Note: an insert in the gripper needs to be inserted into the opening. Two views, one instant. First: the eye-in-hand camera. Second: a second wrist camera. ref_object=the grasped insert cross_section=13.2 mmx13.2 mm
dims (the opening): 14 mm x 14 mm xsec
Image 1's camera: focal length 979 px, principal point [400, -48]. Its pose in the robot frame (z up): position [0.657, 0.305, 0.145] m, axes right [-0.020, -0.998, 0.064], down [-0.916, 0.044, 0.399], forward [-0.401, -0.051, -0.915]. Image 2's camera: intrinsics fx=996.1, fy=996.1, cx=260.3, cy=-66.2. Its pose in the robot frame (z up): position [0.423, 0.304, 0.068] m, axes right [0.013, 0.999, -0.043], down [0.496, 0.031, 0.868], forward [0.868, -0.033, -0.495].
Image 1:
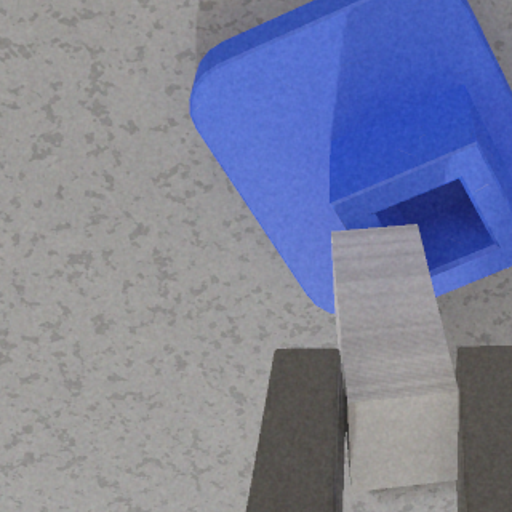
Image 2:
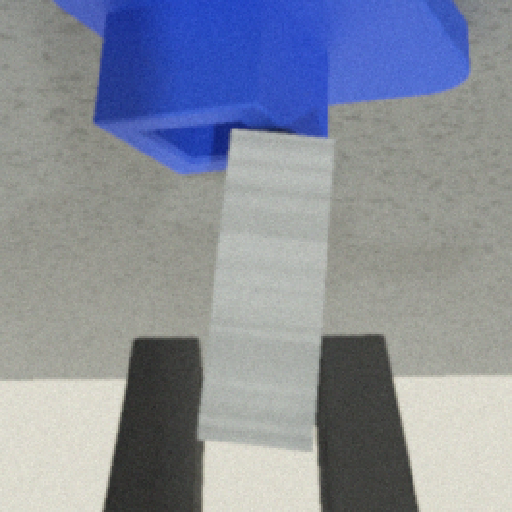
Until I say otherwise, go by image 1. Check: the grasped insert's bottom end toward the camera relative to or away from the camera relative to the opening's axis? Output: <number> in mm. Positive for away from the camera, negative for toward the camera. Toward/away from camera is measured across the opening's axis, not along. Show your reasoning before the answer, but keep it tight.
Image 1: leading end at [375, 265], opening at [436, 231]
Image 2: leading end at [282, 144], opening at [214, 143]
Let g be the gap along the axis, d the offset away from image 1's camera, and s the offset to the right in image 1
s ≈ -9.8 mm
In image 1 it looks 3.5 mm out along the axis: 0.64 g + 0.77 d + 0.04 s = 3.5
In image 2 it looks -0.4 mm out along the axis: 0.95 g - 0.3 d + 0.04 s = -0.4
Solving: g = 1.3 mm, d = 4.0 mm
So: 4.0
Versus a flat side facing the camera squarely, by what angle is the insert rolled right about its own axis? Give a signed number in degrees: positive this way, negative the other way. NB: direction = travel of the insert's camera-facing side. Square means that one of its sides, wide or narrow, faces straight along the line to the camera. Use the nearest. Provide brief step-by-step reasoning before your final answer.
Across its leading end, its midline runs from [332, 269] to [418, 261]
Square to the camera, that would run from [333, 273] to [417, 257]
So it's rolled about 6° right
So: 6
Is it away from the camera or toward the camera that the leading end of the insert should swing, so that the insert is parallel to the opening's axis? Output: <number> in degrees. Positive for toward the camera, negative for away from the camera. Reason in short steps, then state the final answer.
If it were straight, the insert would be seen about 41° from end-on
It's seen about 35° from end-on
Its tail end leans 41 - 35 = 6° toward the camera, so its leading end points away from the camera
So: 6
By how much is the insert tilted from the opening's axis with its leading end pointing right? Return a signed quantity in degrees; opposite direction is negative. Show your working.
Leading end at [375, 265]
30 mm back along its center line: [399, 408]
If it were straight, that would be at [385, 430]
The difference has a component of 15.9 px right
At about 8.0 px/mm, that's 15.9 / 8.0 = 2.0 mm
Its tail end leans asin(2.0 / 30) = 4° that way, so its leading end points left
So: -4
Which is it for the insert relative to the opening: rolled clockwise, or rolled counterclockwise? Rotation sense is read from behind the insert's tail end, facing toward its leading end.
Clockwise
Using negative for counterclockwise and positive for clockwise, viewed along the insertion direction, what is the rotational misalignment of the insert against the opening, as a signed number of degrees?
+24°
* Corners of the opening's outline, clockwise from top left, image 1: [375, 216], [459, 181], [495, 246], [413, 280]
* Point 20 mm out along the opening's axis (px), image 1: [450, 329]
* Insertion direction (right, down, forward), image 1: [-0.06, -0.40, 0.91]
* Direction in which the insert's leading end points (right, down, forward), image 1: [-0.12, -0.29, 0.95]
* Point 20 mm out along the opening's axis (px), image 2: [203, 295]
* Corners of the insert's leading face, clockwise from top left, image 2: [231, 129], [335, 139], [329, 159], [235, 149]
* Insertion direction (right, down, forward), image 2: [0.04, -0.87, 0.50]
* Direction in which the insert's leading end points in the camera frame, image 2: [0.10, -0.91, 0.39]
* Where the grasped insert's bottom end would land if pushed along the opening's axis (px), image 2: [283, 135]
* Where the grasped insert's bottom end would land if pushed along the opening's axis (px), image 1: [375, 259]
